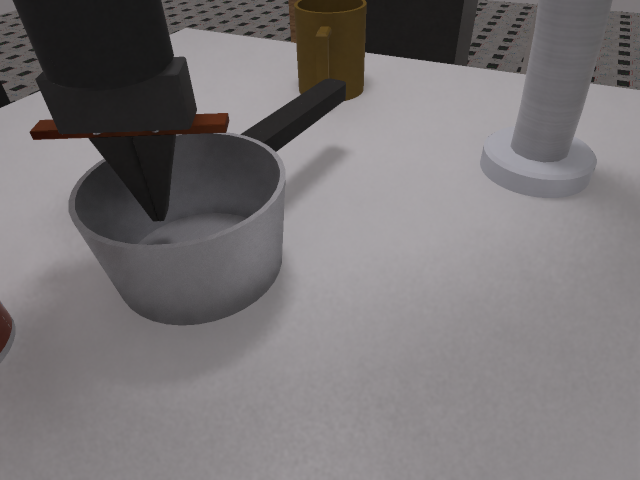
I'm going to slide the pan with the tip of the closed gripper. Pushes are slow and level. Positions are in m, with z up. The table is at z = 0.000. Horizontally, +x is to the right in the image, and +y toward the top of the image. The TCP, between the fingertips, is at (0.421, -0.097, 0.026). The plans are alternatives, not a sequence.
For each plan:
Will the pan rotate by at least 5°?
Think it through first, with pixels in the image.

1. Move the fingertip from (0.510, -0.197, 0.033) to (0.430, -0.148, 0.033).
Center of mass: (202, 225)
Path: (276, 316) to (150, 256)
Looking along the push, its line passes 0.044 m left of the center of mass.
Pushing on the left turns it clockwise.
Answer: Yes.

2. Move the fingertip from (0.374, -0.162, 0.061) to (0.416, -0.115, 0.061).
Center of mass: (202, 225)
Path: (28, 237) to (131, 187)
Looking along the push, its line passes 0.026 m left of the center of mass.
Pushing on the left turns it clockwise.
Answer: Yes.

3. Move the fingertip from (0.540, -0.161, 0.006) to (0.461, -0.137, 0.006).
Center of mass: (202, 225)
Path: (331, 299) to (212, 274)
Looking along the push, its line passes 0.022 m left of the center of mass.
Pushing on the left turns it clockwise.
Answer: Yes.

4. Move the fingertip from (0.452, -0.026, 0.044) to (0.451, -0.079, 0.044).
Center of mass: (202, 225)
Path: (217, 142) to (202, 179)
Looking along the push, its line passes 0.004 m right of the center of mass.
That leaves almost no lever to turn it.
Answer: No.
